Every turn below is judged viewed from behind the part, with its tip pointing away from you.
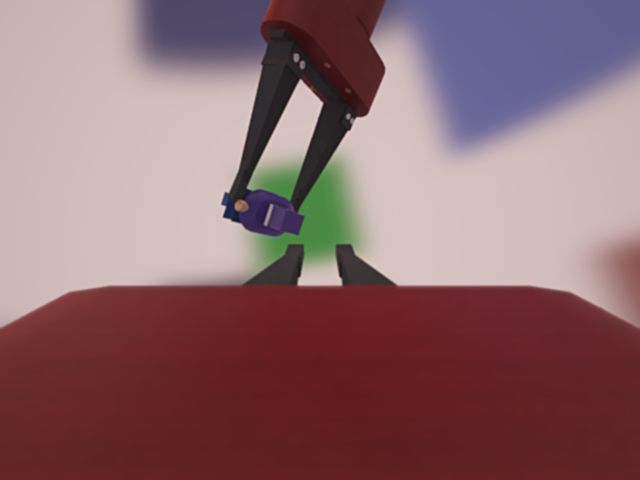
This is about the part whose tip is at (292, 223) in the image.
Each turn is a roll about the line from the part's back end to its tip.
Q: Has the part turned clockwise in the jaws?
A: yes
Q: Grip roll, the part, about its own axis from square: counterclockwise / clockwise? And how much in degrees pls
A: clockwise, 6 degrees
